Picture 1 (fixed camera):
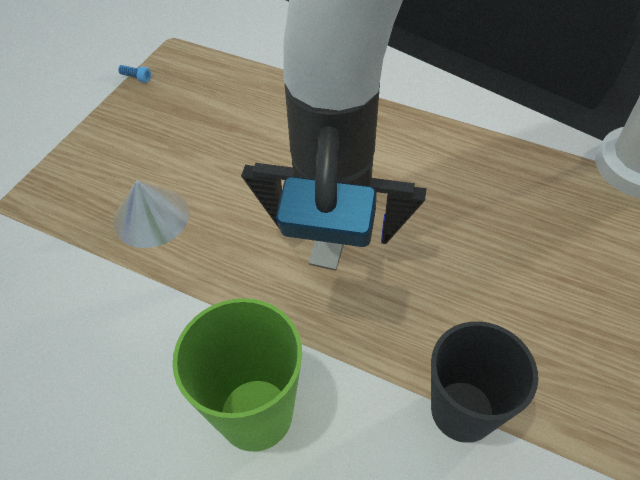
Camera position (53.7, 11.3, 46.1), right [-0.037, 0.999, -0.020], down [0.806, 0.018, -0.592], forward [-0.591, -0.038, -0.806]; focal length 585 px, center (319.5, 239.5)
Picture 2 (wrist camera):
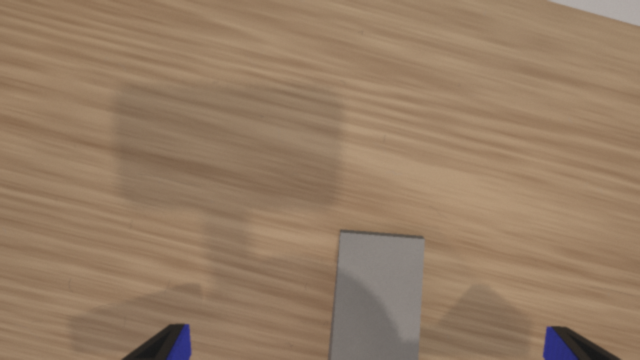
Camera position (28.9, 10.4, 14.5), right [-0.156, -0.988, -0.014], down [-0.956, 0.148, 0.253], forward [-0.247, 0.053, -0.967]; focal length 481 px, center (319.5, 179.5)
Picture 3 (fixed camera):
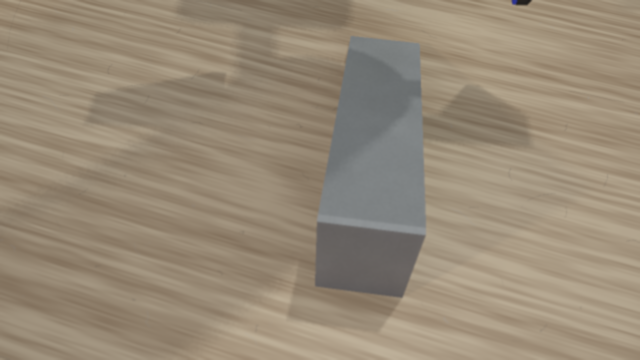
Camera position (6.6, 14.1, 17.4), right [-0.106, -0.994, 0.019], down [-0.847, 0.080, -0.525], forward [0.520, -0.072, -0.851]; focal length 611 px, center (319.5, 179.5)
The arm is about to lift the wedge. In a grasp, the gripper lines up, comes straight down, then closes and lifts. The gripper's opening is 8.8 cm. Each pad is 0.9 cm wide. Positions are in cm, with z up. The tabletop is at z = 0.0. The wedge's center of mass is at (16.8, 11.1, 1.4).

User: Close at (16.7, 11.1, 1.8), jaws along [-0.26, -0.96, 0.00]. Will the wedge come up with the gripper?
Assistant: Yes
